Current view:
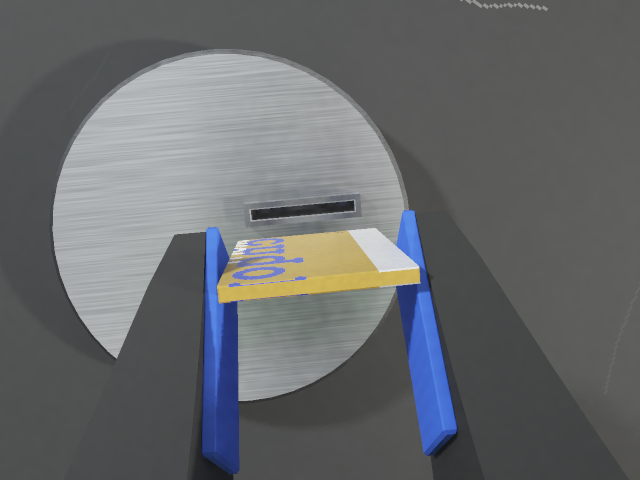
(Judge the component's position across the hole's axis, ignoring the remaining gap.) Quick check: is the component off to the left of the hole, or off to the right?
It's off to the right.
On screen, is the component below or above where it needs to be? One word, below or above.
below
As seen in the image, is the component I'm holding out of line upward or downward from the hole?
downward
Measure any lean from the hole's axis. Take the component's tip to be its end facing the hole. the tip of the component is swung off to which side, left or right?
left
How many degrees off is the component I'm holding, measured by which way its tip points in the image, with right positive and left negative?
-2°
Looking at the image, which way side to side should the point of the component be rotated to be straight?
Right
